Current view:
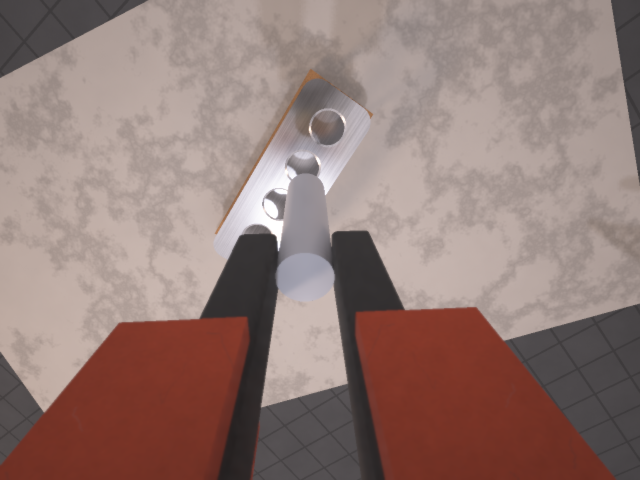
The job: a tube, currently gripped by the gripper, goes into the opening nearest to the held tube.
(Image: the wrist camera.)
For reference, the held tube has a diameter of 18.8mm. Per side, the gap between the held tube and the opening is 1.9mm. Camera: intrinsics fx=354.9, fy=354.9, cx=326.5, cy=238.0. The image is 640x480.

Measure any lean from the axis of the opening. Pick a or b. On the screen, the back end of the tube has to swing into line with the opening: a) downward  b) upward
b
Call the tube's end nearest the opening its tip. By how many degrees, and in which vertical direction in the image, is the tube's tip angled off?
7° up
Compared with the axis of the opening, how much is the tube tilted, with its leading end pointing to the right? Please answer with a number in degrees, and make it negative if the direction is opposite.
0
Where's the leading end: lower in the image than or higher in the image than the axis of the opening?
higher
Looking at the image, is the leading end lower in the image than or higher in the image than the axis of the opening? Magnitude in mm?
2.1 mm higher
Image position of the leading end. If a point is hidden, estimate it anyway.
[306, 190]
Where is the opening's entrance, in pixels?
[302, 167]
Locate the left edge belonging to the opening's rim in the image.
[286, 168]
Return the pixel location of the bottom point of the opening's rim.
[303, 183]
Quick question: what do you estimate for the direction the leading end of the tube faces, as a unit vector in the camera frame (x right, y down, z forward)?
[-0.05, -0.48, 0.87]
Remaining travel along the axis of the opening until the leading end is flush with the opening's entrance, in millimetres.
Unclear from nearly end-on: probably 63 to 89 mm. A side view would settle it.
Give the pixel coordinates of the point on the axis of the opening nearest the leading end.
[301, 194]
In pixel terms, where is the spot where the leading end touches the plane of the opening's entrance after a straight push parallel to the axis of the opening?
[306, 164]
